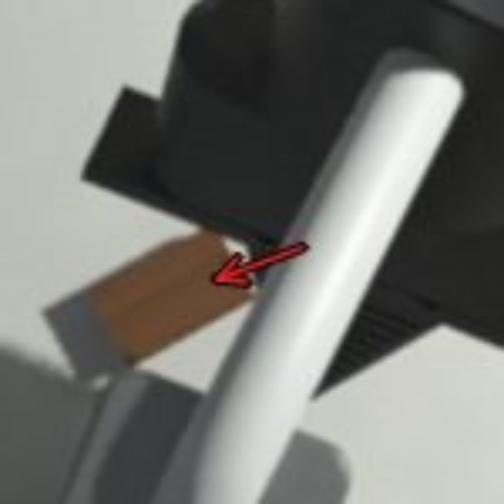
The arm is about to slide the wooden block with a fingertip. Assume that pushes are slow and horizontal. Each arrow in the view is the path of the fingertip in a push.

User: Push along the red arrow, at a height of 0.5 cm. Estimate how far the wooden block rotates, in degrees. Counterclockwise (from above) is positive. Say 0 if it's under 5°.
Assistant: 0

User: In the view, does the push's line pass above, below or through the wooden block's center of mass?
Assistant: Through it

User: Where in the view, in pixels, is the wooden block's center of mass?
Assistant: (171, 296)

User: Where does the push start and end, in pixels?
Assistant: From (303, 247) to (217, 279)
